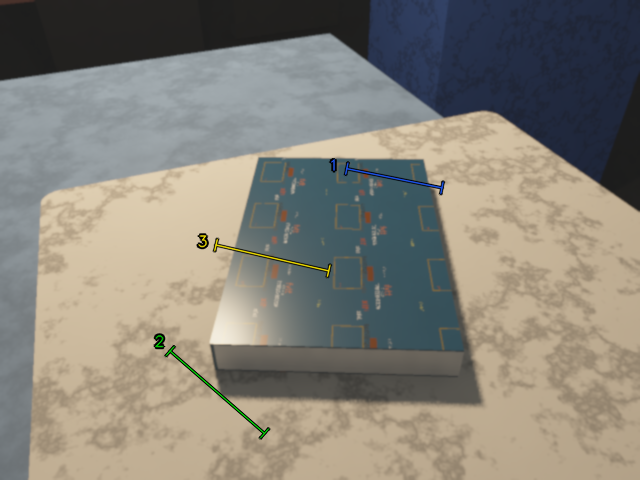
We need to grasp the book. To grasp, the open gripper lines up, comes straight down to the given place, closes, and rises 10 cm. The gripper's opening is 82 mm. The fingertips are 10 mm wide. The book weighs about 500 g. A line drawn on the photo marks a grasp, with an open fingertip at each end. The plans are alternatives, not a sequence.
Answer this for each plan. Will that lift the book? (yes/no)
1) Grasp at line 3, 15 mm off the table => no
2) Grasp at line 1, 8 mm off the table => no
